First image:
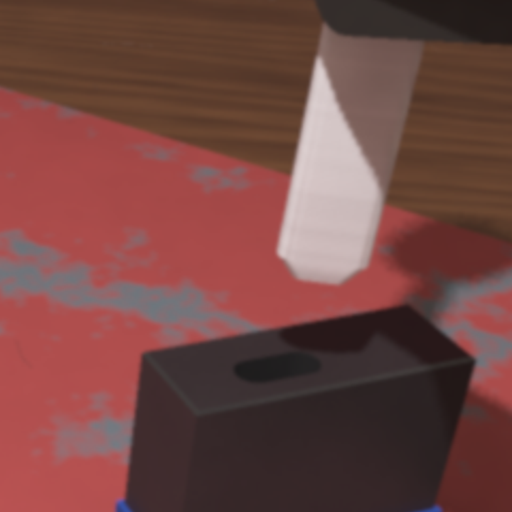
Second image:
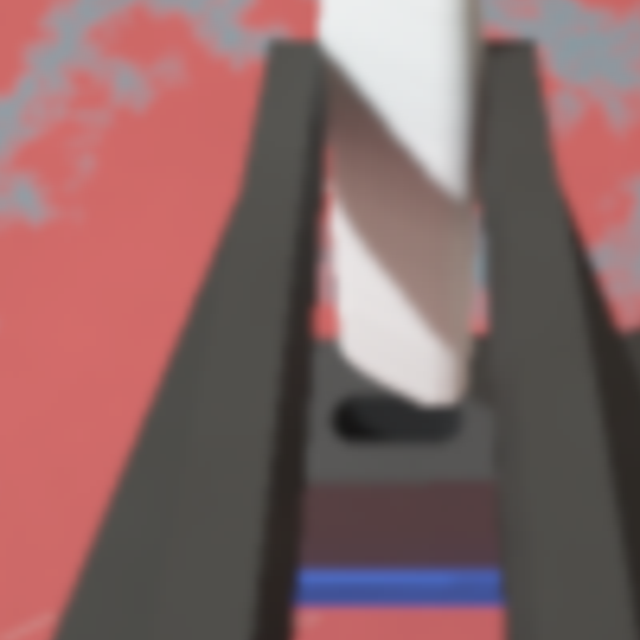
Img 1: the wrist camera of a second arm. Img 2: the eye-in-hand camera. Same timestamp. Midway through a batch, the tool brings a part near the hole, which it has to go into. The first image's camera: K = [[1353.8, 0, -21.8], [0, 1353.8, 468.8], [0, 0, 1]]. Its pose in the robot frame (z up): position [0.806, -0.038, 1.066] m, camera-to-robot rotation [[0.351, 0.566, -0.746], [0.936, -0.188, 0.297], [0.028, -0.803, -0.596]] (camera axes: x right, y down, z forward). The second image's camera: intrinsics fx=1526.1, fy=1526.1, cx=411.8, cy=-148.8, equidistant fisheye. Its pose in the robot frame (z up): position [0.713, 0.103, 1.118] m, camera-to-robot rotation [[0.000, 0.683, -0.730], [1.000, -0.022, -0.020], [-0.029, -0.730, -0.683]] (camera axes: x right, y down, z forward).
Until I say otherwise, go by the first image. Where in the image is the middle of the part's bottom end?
(318, 277)
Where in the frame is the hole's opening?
(277, 367)
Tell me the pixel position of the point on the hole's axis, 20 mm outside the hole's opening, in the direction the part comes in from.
(295, 273)
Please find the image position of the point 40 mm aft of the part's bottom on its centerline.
(368, 55)
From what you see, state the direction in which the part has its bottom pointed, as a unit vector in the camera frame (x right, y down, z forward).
[-0.06, 0.81, 0.59]
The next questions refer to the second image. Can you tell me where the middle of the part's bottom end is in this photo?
(404, 377)
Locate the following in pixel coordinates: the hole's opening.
(397, 419)
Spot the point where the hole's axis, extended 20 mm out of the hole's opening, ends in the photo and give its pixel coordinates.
(390, 350)
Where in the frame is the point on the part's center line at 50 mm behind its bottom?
(402, 136)
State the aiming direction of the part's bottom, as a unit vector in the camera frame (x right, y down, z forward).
[0.00, 0.73, 0.68]
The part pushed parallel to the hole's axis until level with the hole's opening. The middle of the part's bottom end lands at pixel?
(410, 449)
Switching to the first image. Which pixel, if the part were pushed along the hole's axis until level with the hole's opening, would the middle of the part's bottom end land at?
(298, 378)
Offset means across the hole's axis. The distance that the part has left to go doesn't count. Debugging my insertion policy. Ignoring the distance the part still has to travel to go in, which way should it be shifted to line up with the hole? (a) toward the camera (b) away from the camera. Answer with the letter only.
b
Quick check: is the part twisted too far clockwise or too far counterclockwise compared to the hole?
clockwise
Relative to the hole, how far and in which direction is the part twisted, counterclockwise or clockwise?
It's twisted 31° clockwise.
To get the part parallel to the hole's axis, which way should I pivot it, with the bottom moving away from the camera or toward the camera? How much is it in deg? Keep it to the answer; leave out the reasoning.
away, 1 degree
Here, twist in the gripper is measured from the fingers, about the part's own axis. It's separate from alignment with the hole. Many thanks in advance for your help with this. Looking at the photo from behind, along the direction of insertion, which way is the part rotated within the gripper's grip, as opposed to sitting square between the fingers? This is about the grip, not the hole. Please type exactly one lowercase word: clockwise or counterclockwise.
clockwise
